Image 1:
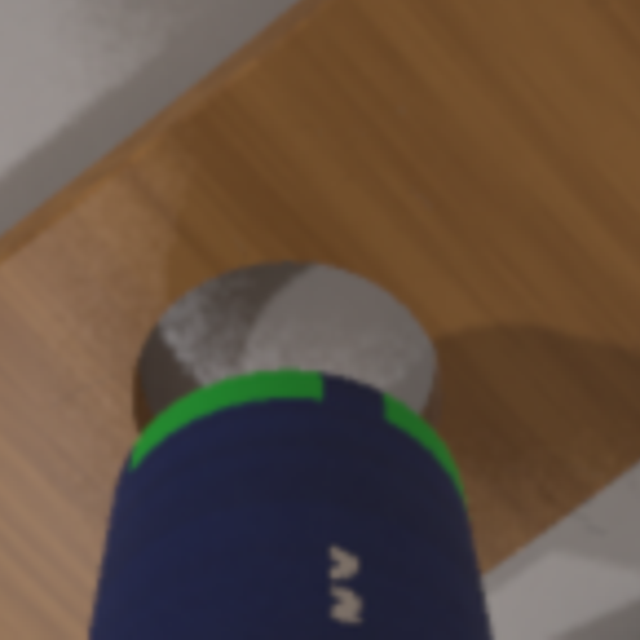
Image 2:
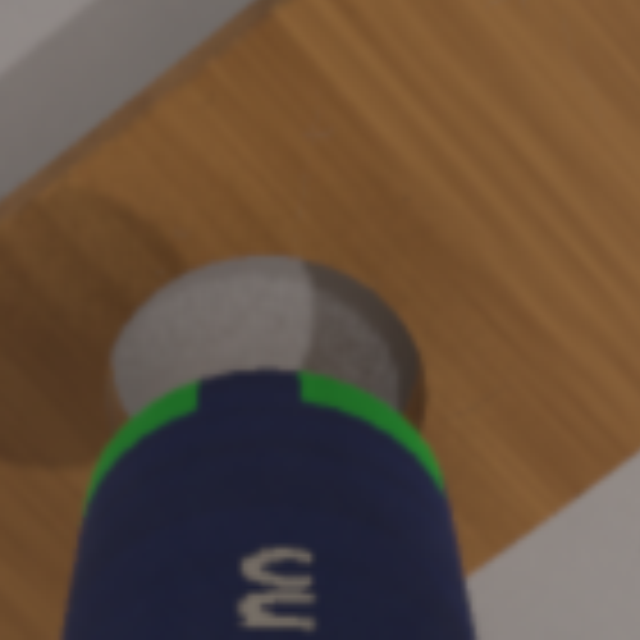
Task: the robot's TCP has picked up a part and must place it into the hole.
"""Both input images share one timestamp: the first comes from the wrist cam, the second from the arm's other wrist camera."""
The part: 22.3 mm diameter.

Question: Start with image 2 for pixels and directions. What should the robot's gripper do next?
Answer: It's lined up and straight, so slide it straight in.
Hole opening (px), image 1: [287, 401]
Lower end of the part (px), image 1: [288, 522]
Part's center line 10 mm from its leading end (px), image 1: [289, 604]
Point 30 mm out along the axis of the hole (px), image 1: [289, 624]
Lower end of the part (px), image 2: [267, 526]
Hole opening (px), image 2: [265, 400]
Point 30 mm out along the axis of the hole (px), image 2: [268, 632]
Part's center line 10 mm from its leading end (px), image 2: [268, 612]
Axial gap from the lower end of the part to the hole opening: 18 mm
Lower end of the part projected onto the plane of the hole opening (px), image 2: [265, 400]
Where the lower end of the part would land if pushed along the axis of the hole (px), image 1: [287, 400]
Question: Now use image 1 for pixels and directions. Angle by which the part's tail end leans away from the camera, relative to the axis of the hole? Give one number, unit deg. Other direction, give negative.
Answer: 0
